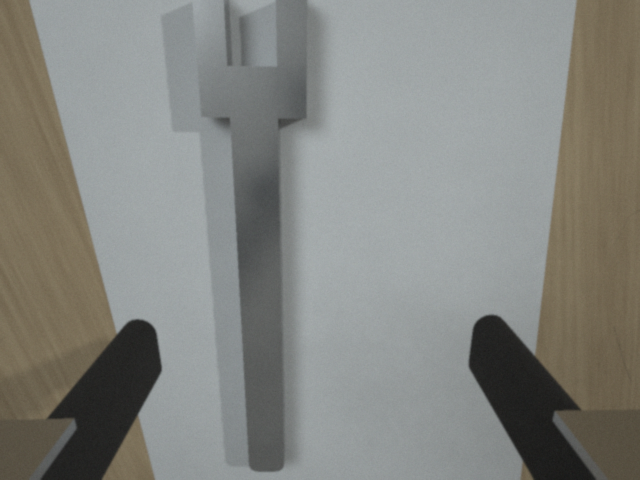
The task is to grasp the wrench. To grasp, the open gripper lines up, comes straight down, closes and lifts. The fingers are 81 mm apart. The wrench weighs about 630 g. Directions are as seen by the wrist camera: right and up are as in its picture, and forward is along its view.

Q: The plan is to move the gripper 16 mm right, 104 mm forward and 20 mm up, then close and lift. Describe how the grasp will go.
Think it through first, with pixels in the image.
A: Open fingertips: [269, 255] and [426, 253]
Their height above the table: 8 mm
Way in: a finger hits the wrench at [265, 249].
Answer: A finger hits the wrench on the way in.

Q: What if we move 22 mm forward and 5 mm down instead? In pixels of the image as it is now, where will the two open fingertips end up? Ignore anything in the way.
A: [188, 343] and [443, 339]

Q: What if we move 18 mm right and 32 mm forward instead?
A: [249, 322] and [486, 319]

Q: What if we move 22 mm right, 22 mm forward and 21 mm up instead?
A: [258, 263] and [512, 260]

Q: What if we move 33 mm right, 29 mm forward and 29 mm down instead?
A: [293, 411] and [535, 407]

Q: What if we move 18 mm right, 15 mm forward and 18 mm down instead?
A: [239, 393] and [508, 389]

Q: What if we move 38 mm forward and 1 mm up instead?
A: [202, 317] and [429, 314]

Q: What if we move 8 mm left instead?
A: [131, 347] and [438, 342]

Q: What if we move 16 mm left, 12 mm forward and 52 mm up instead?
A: [120, 157] and [398, 154]
